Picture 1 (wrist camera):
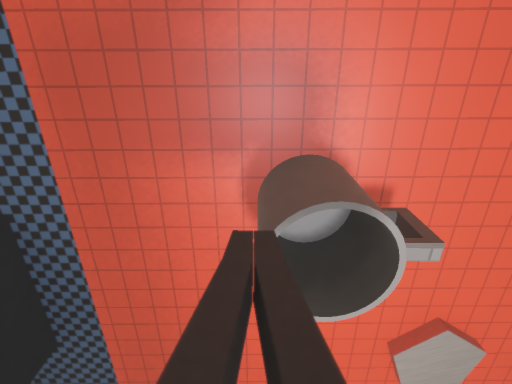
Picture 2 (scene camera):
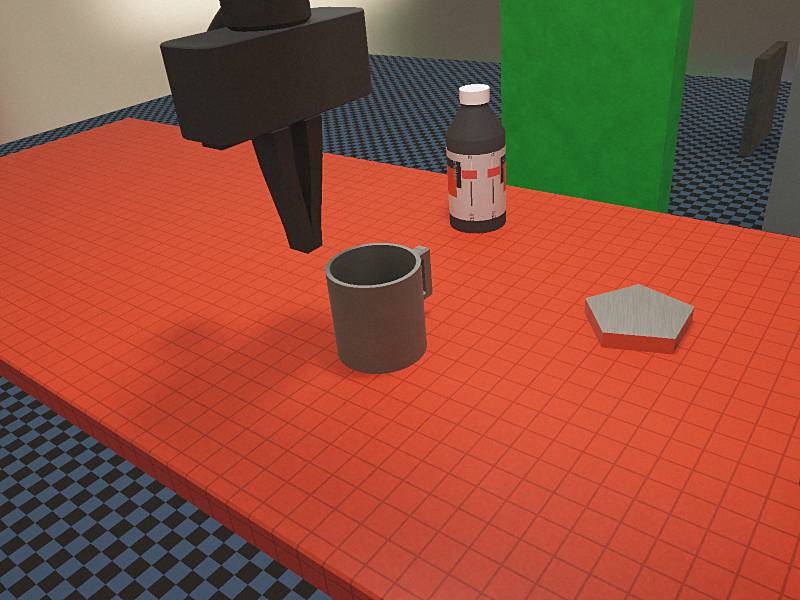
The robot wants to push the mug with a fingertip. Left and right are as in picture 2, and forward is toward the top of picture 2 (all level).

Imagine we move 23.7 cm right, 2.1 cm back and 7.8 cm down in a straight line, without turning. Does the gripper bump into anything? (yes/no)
yes
